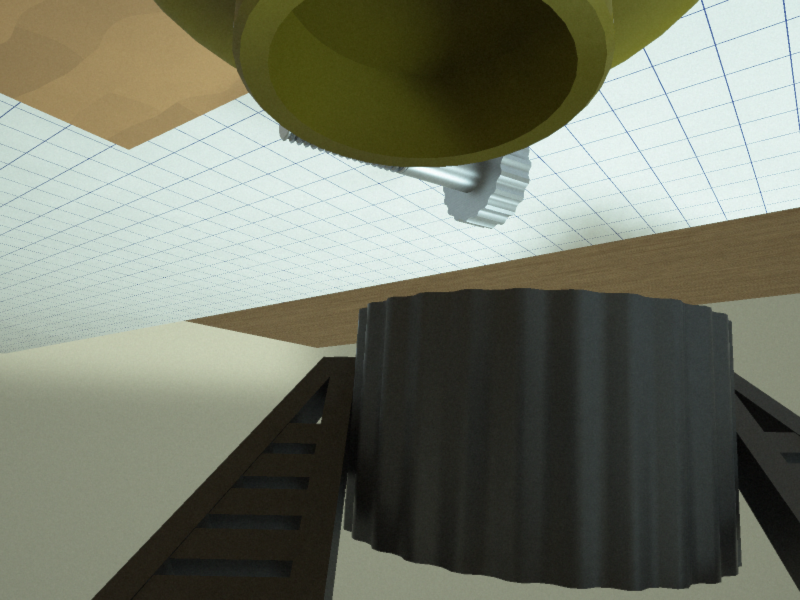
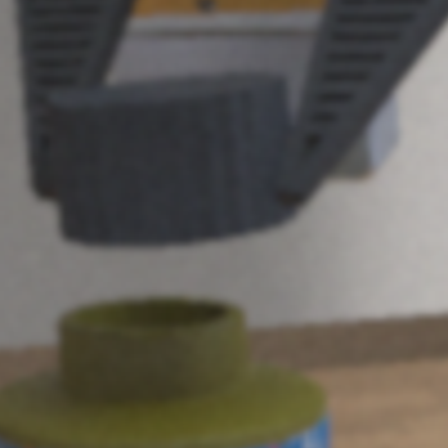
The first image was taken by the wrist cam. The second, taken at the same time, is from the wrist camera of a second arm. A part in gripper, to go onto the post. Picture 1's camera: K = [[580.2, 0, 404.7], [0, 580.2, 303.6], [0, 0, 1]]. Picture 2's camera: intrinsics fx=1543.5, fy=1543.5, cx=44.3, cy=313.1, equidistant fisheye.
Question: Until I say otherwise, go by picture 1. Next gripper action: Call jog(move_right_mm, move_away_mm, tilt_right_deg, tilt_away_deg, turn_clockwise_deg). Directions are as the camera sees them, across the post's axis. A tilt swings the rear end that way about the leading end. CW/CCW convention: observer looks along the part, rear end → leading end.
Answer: jog(-12.8, -21.5, 3, -3, 0)

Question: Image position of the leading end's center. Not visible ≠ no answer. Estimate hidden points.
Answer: (532, 324)

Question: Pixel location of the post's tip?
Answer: (421, 86)

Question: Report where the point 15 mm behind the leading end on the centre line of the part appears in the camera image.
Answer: (530, 439)

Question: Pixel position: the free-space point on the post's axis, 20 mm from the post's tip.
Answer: (419, 259)

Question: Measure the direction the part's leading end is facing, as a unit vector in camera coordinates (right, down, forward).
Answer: [0.06, -0.98, 0.18]

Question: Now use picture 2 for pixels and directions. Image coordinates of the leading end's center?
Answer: (179, 223)

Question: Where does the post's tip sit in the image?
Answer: (151, 313)

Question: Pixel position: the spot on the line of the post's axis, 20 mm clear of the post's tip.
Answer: (148, 219)

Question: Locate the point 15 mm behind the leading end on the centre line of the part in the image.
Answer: (171, 146)

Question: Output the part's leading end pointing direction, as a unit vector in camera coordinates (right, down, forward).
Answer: [0.11, 0.97, 0.23]

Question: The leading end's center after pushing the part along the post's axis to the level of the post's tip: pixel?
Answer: (183, 336)

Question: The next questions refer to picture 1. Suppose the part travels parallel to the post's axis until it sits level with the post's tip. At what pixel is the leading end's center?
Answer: (527, 170)
